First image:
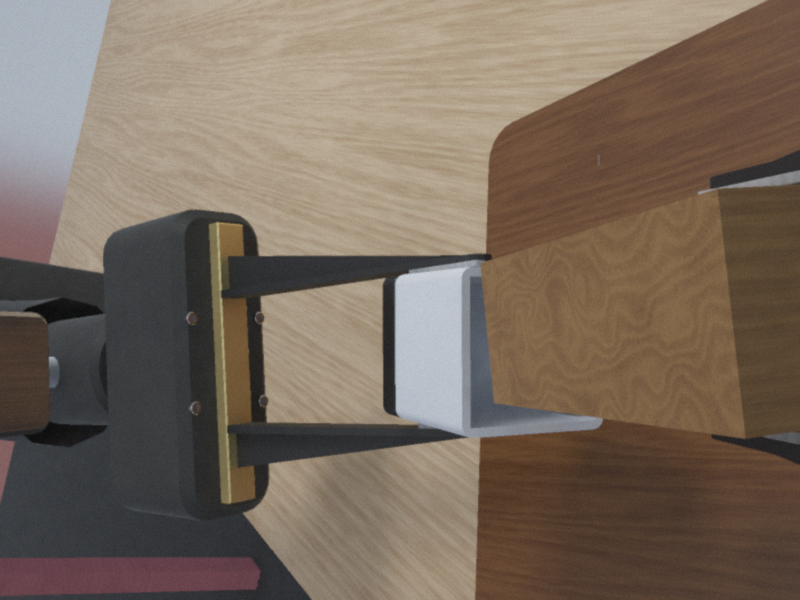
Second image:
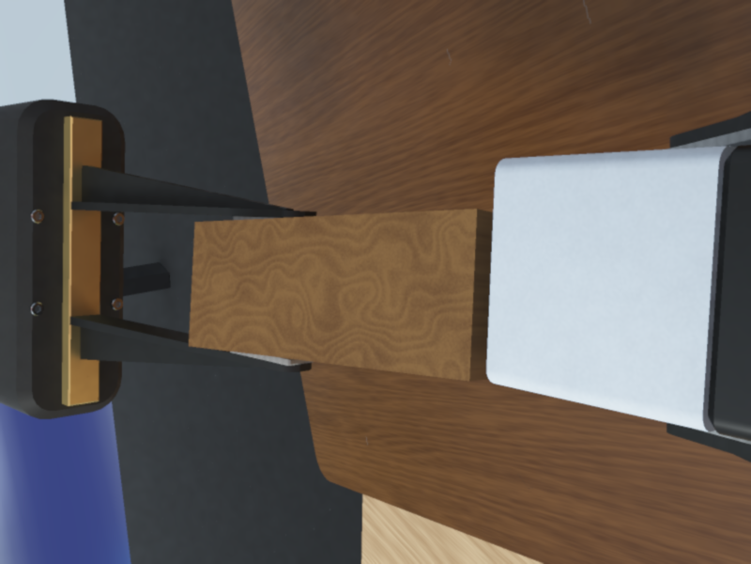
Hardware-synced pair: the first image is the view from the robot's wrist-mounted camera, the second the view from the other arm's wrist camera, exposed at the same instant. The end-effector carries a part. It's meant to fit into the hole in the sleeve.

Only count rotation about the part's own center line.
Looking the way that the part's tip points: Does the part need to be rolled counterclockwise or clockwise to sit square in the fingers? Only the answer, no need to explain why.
Clockwise
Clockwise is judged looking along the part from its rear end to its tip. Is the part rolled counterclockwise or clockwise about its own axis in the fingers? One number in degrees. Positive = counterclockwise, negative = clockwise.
4.6
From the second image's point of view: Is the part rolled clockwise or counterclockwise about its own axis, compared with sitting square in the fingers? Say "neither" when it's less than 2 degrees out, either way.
Clockwise
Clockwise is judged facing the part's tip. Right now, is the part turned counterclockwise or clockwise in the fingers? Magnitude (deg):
4.6 degrees clockwise
